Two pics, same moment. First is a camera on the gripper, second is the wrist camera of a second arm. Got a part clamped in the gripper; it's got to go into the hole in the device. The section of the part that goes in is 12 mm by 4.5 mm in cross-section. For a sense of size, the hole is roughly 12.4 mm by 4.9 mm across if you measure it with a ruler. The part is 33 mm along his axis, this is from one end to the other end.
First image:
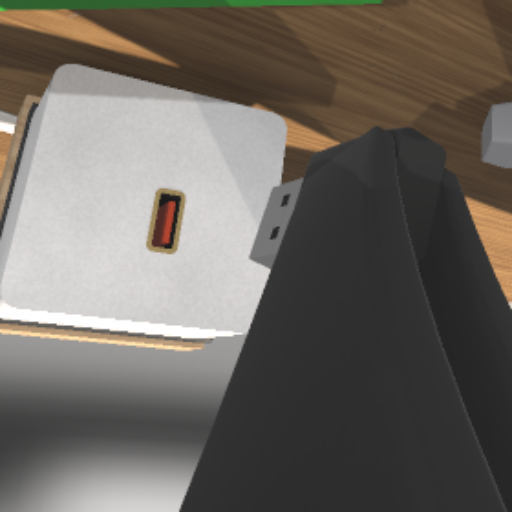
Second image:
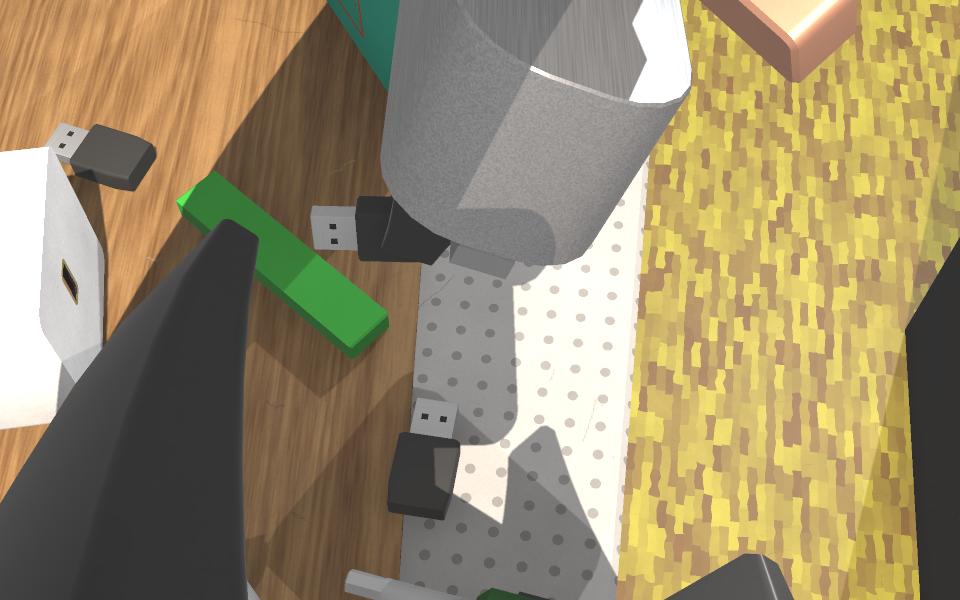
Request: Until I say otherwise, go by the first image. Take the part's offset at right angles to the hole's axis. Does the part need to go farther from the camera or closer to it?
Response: Farther from the camera, by 7 mm.
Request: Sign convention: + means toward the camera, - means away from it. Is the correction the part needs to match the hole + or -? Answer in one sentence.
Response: The correction is -.
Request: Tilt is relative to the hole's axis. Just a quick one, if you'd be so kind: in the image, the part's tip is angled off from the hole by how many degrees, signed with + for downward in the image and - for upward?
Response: -4.5°
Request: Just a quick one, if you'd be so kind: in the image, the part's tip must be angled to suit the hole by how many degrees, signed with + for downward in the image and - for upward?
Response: +4.5°
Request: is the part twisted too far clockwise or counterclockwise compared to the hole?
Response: clockwise
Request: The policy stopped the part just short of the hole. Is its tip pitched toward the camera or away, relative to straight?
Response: Its tip is pitched toward the camera.
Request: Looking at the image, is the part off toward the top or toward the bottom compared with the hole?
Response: It's off toward the bottom of the image.
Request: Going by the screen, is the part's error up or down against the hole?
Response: The error is down on the screen.
